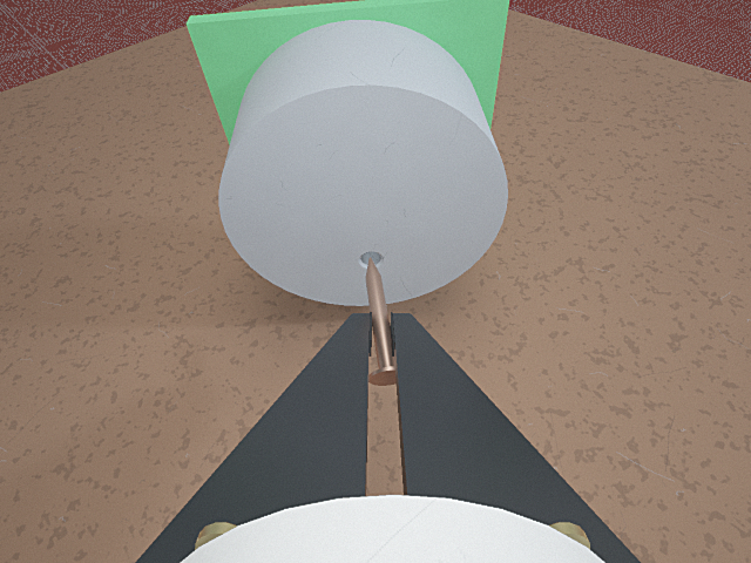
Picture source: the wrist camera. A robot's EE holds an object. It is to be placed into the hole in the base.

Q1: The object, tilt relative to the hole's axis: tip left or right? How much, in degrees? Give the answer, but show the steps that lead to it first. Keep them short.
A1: Tip at (370, 258)
30 mm back along its center line: (383, 342)
If it were straight, that would be at (374, 336)
The difference has a component of 8.5 px right
At about 3.52 px/mm, that's 8.5 / 3.52 = 2.4 mm
Its tail end leans asin(2.4 / 30) = 5° that way, so its tip points left
Answer: left, 5°
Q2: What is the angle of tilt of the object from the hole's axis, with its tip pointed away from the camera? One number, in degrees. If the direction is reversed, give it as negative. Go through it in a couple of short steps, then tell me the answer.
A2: Tip at (370, 258)
30 mm back along its center line: (383, 342)
If it were straight, that would be at (374, 336)
The difference has a component of 6.9 px away from the camera
At about 1.9 px/mm, that's 6.9 / 1.9 = 3.6 mm
Its tail end leans asin(3.6 / 30) = 7° that way, so its tip points toward the camera
Answer: -7
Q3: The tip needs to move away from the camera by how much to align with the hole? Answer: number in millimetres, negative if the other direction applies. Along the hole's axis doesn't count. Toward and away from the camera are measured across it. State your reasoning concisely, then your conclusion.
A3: Tip at (370, 258), hole at (371, 260)
Gap along the axis ≈ 7.5 mm
Pushed straight in, it lands at (369, 241)
Its miss has a component of 18.8 px toward the camera
Scale that way ≈ 2.02 px/mm
Offset = 18.8 / 2.02 = 9.3 mm
Answer: 9.3
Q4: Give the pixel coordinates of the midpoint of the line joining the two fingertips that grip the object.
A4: (381, 319)
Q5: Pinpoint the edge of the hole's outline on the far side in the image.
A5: (371, 267)
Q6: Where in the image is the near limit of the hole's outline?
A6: (370, 253)
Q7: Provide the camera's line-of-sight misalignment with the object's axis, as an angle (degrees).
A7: 54°
